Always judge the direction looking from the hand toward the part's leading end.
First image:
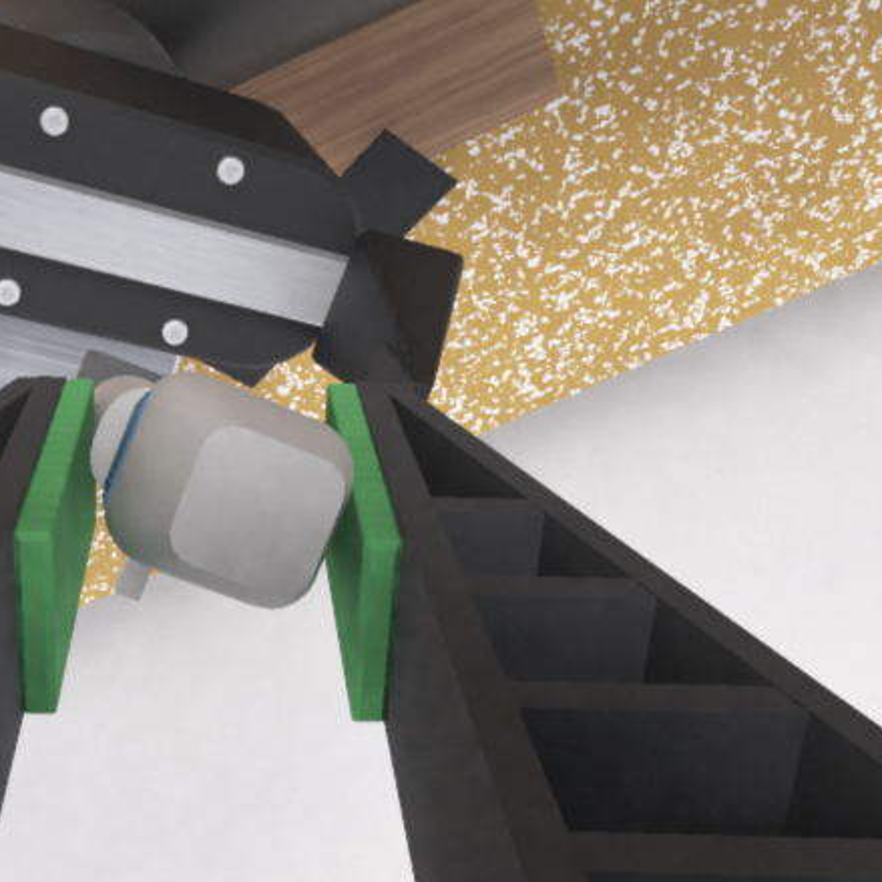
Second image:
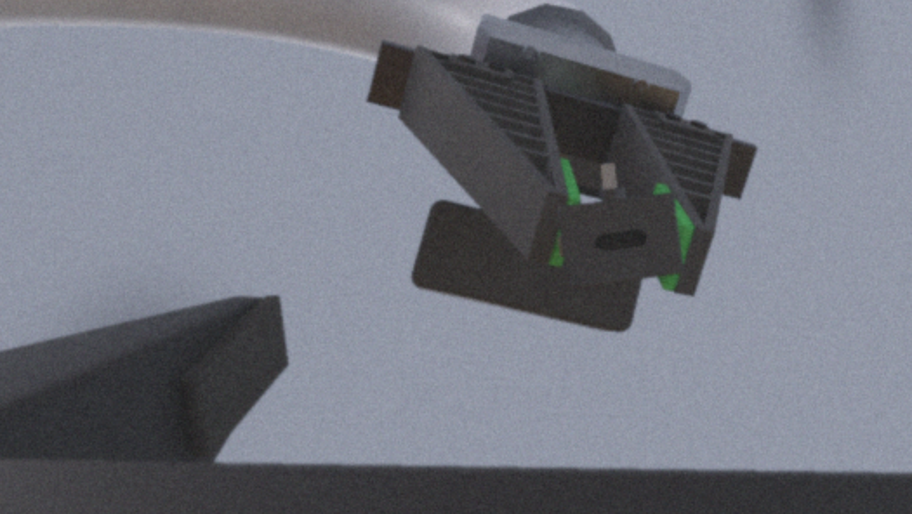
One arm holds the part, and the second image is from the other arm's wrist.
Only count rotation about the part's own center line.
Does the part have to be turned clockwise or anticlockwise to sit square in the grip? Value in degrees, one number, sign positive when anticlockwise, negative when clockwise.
21
